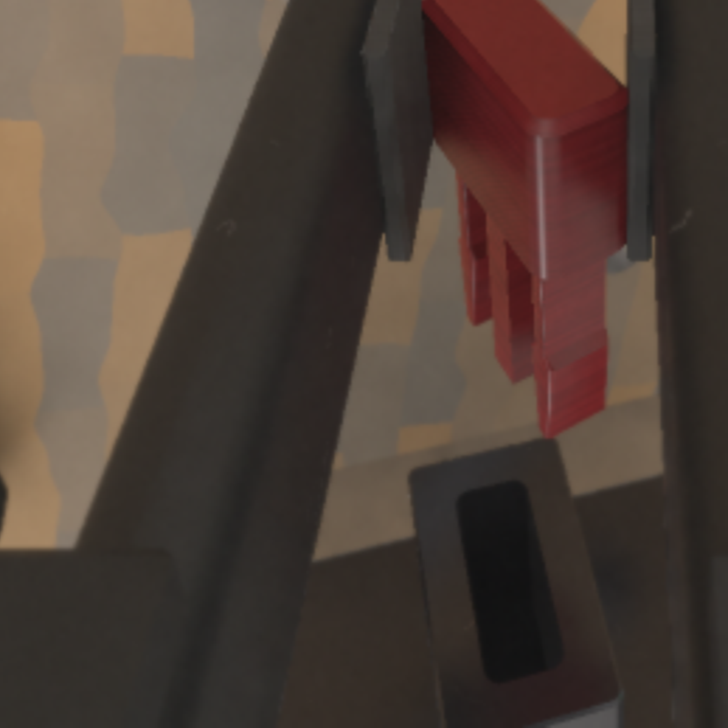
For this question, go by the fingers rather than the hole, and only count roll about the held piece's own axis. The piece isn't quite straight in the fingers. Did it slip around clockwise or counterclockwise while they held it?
It slipped around counterclockwise, 32 degrees.

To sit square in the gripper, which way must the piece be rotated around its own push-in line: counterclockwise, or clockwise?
It must be rotated clockwise, by 32 degrees.

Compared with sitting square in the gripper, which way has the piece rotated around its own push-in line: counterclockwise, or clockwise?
It has rotated counterclockwise, by 32 degrees.

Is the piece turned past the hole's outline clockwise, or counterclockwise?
counterclockwise

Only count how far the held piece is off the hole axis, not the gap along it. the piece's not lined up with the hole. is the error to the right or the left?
to the right

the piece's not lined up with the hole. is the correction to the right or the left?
to the left

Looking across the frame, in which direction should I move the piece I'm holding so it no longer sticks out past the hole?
To the left.

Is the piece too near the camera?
No

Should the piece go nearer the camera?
Yes

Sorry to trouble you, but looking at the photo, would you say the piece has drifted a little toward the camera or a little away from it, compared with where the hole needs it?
away
